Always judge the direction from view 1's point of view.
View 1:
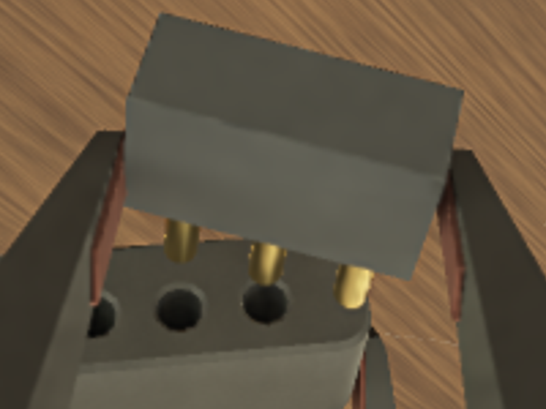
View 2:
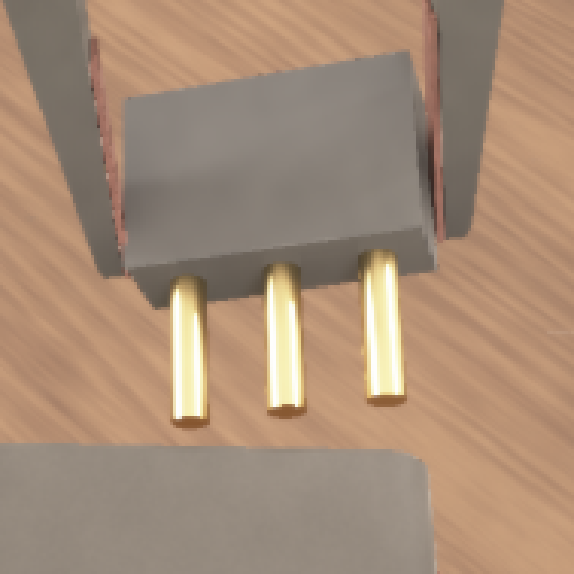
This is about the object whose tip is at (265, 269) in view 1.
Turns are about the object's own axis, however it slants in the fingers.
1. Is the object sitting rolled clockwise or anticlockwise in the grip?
Clockwise
